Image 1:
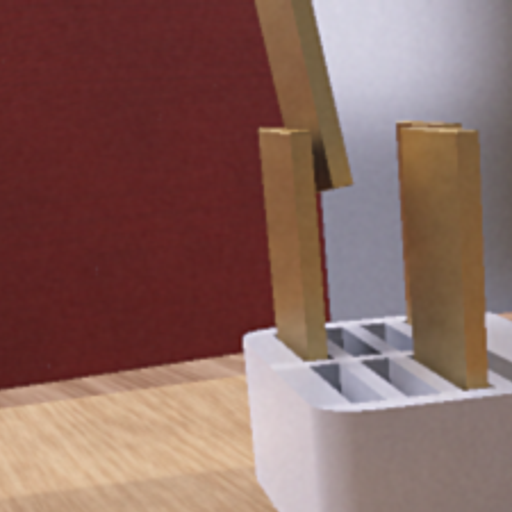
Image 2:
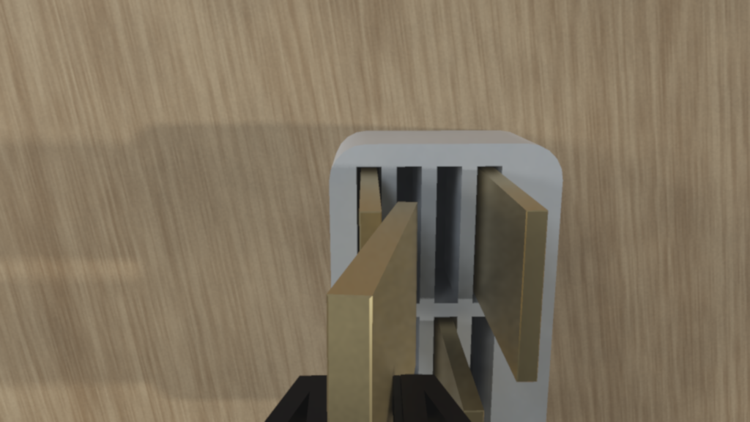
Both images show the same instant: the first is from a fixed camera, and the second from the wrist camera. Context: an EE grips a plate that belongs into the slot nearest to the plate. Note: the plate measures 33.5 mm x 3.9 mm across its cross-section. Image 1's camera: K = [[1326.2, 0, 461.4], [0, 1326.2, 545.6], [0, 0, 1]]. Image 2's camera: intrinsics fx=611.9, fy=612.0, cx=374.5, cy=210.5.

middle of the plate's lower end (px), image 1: (325, 191)
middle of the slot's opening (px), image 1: (347, 340)
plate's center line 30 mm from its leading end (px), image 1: (290, 35)
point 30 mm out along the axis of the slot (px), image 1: (336, 193)
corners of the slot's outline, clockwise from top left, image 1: (314, 329), (342, 326), (383, 354), (353, 357)
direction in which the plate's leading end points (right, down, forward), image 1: [0.21, 0.94, 0.27]
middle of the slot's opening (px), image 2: (408, 236)
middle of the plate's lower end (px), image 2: (406, 284)
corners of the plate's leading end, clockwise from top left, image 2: (397, 201), (417, 202), (415, 363), (396, 362)
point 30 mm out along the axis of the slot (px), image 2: (418, 276)
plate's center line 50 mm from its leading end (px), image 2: (377, 383)
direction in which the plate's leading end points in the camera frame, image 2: [0.12, -0.13, 0.98]
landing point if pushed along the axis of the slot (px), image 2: (398, 241)
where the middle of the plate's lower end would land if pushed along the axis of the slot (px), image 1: (337, 343)

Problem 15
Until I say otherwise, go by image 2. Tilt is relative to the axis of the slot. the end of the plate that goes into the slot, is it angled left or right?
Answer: right

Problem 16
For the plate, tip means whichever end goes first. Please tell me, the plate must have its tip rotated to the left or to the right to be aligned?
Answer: To the left.

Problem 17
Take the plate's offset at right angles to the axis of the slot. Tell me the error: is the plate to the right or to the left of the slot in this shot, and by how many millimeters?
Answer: To the left, 2.7 millimeters

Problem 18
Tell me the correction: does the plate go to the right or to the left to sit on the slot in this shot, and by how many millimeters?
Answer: To the right, 2.7 millimeters

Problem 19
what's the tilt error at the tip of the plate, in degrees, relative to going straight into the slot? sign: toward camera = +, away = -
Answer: -8°
